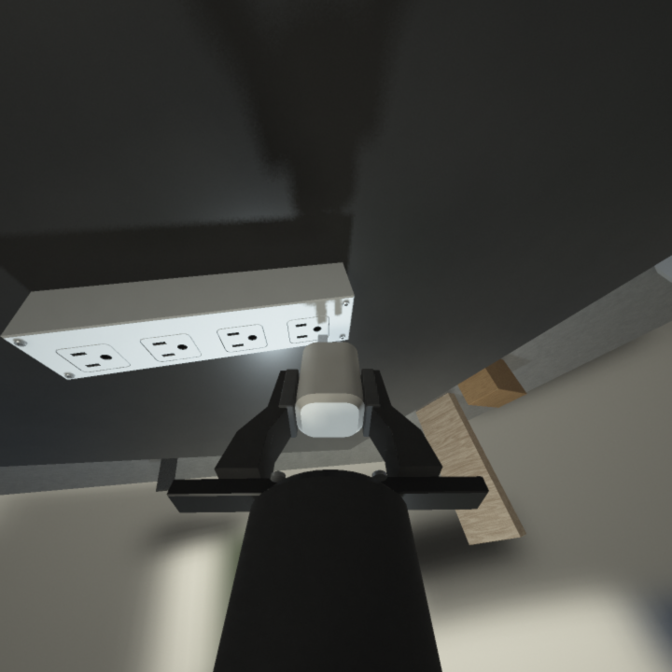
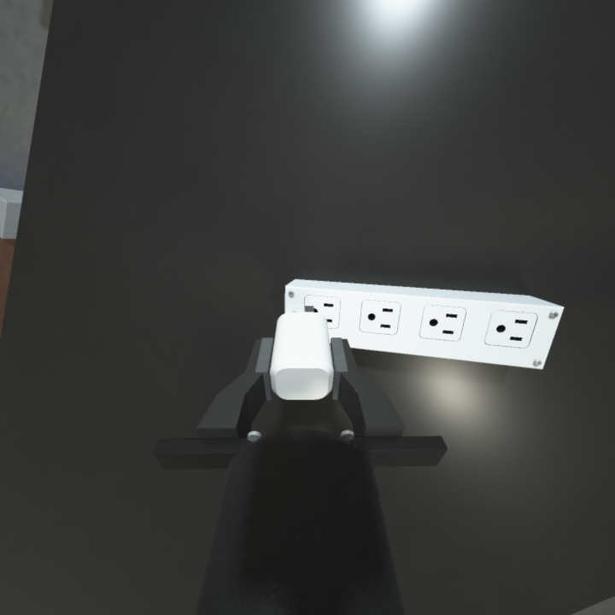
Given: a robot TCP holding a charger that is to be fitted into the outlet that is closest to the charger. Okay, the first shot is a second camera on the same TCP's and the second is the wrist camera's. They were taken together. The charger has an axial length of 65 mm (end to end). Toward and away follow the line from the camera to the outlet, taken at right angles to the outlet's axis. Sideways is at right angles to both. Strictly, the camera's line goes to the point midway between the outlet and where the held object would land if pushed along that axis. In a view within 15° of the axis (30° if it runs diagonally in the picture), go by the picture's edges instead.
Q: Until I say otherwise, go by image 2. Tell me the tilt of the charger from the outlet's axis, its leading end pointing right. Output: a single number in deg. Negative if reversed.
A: -18

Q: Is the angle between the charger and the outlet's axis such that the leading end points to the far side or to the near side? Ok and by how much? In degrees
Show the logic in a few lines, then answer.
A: Leading end at (302, 313)
50 mm back along its center line: (302, 363)
If it were straight, that would be at (284, 339)
The difference has a component of 15.0 px to the far side
At about 1.56 px/mm, that's 15.0 / 1.56 = 9.6 mm
Its rear end leans asin(9.6 / 50) = 11° that way, so its leading end points to the near side
Answer: Near side, 11 degrees

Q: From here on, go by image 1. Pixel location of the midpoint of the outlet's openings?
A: (309, 330)

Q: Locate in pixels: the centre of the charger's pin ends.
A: (330, 343)

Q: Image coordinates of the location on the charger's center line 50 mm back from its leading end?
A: (330, 398)

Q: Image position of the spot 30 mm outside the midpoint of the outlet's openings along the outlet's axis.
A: (315, 366)

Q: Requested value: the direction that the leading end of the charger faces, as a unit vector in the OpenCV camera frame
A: [-0.01, -0.56, 0.83]

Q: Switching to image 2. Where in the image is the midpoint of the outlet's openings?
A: (321, 312)

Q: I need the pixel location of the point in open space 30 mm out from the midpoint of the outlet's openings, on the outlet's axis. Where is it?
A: (315, 325)

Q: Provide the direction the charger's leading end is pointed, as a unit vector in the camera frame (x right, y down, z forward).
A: [-0.01, -0.56, 0.83]

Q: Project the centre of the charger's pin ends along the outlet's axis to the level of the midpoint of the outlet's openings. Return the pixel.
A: (305, 308)

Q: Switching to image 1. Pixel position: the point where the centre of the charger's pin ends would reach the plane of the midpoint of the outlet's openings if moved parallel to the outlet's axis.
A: (327, 329)
